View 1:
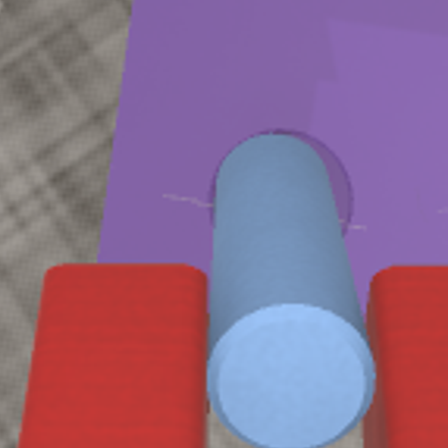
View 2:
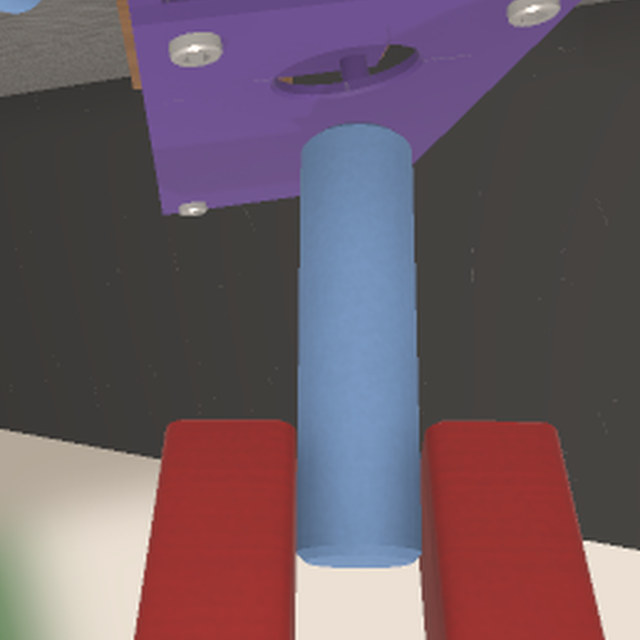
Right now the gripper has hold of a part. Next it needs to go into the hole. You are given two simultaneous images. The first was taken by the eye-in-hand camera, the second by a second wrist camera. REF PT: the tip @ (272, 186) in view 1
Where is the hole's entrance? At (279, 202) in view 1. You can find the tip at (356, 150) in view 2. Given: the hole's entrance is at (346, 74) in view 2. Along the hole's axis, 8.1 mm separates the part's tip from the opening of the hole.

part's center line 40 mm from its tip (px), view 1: (287, 344)
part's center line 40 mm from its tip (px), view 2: (358, 493)
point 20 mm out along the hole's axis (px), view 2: (373, 251)
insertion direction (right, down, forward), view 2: [-0.16, -0.99, -0.06]
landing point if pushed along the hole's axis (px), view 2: (345, 79)
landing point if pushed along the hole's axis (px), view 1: (280, 187)
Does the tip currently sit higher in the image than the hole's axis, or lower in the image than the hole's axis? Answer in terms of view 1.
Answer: higher
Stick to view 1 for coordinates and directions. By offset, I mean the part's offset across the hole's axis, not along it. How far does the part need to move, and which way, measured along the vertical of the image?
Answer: 1.7 mm toward the bottom
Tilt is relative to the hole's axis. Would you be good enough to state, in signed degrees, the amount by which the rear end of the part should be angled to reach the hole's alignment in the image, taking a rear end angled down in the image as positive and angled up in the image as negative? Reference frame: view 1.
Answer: -20°
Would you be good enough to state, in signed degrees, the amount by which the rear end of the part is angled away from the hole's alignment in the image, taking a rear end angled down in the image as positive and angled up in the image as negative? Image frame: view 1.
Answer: +20°
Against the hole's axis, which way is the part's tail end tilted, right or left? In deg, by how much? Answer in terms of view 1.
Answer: right, 9°
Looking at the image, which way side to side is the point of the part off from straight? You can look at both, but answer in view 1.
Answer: Left
